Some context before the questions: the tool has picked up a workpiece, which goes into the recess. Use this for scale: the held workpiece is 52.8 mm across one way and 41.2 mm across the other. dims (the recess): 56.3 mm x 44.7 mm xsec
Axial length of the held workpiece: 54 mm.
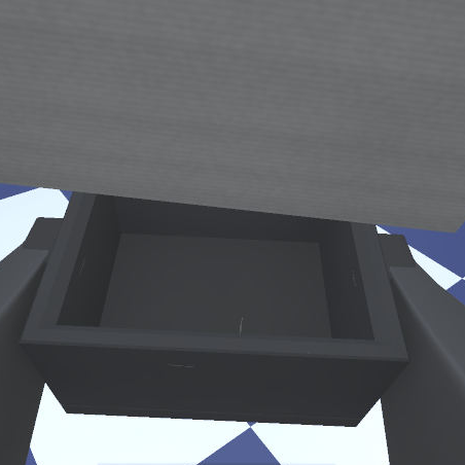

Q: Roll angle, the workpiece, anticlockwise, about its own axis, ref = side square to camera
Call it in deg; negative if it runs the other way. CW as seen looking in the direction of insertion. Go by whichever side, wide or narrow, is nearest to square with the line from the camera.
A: 4

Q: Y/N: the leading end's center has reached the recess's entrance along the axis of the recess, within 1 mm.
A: no

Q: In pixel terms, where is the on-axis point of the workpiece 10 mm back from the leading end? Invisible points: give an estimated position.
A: (246, 36)

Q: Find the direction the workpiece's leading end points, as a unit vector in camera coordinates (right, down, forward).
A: [-0.11, 0.59, 0.80]

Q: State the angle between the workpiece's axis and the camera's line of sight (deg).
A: 56°

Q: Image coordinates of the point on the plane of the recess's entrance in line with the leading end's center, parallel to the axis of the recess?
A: (225, 248)

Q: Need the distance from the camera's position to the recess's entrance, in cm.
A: 9.0 cm

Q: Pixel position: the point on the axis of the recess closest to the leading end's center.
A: (227, 88)

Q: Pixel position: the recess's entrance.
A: (220, 231)

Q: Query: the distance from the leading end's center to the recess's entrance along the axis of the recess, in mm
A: 31.5 mm

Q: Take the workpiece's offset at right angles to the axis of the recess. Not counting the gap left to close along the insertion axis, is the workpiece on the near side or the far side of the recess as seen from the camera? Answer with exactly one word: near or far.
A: near

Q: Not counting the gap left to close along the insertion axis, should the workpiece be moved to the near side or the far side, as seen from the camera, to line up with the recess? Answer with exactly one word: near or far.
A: far

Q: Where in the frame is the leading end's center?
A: (235, 106)

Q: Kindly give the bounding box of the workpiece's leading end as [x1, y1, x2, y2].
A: [2, 15, 445, 231]

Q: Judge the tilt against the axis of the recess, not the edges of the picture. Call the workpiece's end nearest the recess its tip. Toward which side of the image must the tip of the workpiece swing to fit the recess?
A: Right

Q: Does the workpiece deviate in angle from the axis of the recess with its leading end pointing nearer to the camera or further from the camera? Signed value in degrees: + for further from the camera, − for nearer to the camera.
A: 2

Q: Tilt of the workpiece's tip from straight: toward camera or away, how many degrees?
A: Away, 2°
